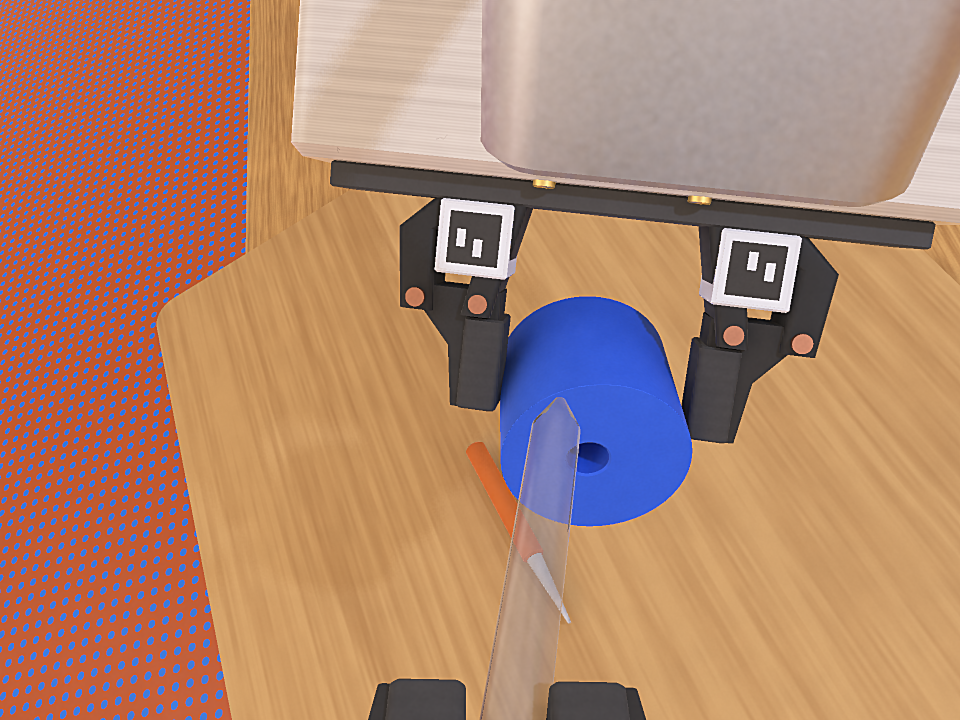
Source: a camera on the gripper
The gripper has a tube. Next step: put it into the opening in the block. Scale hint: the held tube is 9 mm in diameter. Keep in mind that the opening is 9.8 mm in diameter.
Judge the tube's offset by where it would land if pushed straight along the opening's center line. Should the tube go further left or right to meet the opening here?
right
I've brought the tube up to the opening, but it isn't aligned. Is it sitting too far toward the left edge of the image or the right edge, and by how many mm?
The left edge, 4.4 mm
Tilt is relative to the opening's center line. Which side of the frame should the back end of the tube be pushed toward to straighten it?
Right
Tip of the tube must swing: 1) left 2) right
1
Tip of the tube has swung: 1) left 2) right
2
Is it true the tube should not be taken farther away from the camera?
No
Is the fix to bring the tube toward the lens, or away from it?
Away from the lens, 33.2 mm.
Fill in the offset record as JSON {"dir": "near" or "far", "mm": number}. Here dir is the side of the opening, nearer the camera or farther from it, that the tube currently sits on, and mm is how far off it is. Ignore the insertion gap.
{"dir": "near", "mm": 33.2}
